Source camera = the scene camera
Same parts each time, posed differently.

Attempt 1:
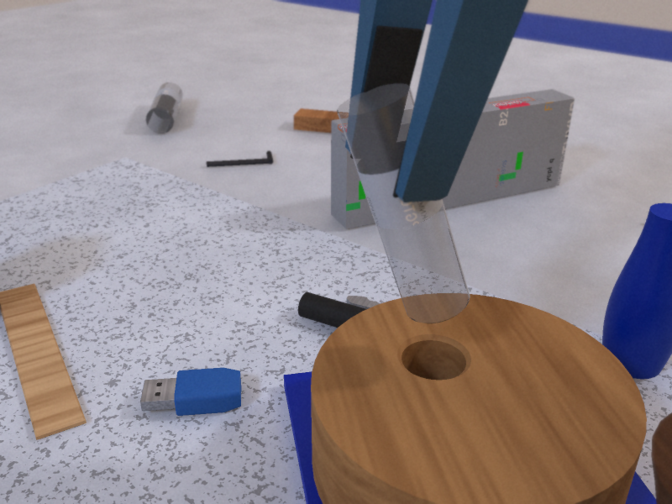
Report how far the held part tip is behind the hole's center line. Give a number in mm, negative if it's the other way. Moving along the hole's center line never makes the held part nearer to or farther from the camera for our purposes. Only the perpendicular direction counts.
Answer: 0.1
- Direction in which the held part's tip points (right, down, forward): [0.32, 0.83, 0.45]
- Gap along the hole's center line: 18.9 mm

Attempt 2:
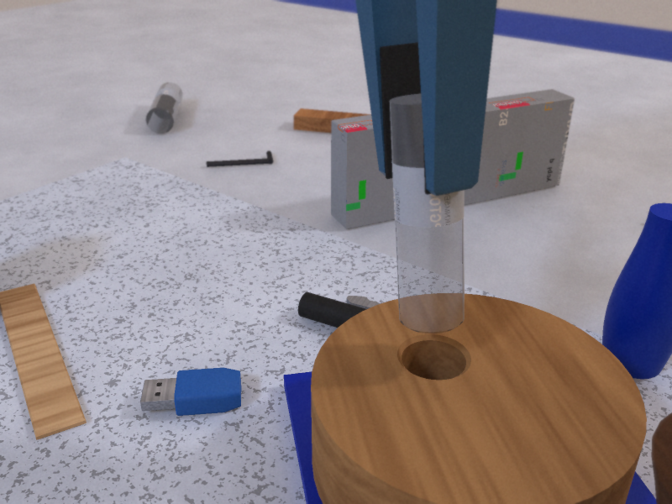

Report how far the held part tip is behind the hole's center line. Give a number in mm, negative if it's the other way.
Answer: -0.7

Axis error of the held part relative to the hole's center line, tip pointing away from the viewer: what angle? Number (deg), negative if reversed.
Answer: -8
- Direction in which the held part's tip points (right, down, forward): [0.07, 0.93, 0.35]
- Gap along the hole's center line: 13.9 mm

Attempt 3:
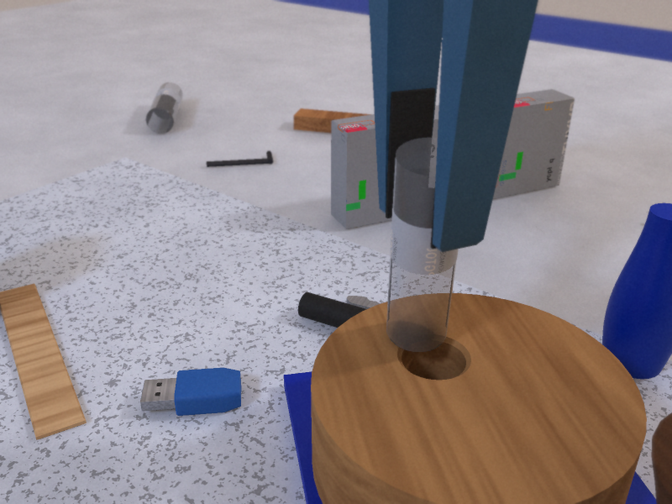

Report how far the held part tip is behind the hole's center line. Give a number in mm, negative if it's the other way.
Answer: 9.7

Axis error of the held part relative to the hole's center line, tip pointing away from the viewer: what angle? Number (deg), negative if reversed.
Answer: 10
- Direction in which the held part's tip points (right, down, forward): [0.01, 0.77, 0.63]
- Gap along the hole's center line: 1.7 mm

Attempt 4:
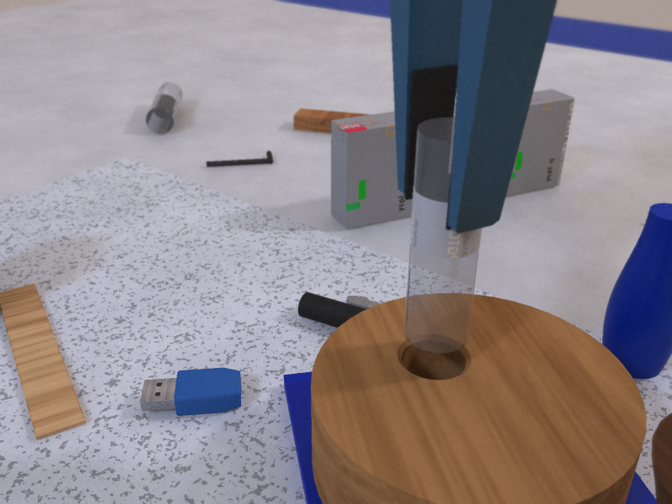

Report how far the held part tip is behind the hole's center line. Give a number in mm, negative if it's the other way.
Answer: 0.0

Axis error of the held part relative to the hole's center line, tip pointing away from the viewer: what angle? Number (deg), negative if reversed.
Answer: 0
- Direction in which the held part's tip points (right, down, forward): [-0.01, 0.87, 0.49]
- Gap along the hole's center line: 7.8 mm

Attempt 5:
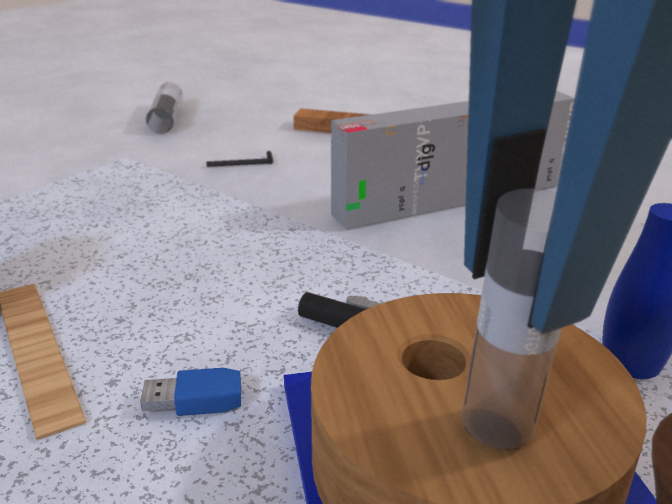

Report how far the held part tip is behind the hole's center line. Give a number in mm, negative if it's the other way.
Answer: -28.4

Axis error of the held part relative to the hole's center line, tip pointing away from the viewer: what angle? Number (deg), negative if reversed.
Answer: 3
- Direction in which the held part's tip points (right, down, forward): [-0.02, 0.84, 0.54]
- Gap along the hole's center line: 2.5 mm

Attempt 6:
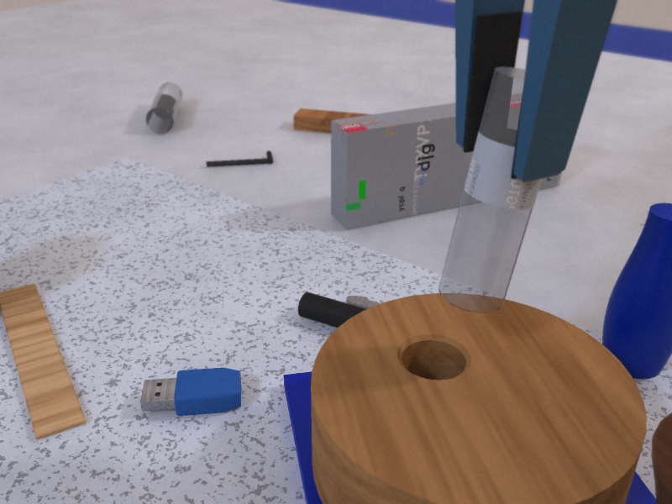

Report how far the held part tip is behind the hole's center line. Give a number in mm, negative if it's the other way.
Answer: 2.5

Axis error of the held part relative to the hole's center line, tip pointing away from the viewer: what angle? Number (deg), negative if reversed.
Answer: -5
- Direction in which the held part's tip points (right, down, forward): [-0.16, 0.89, 0.43]
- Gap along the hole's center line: 21.3 mm
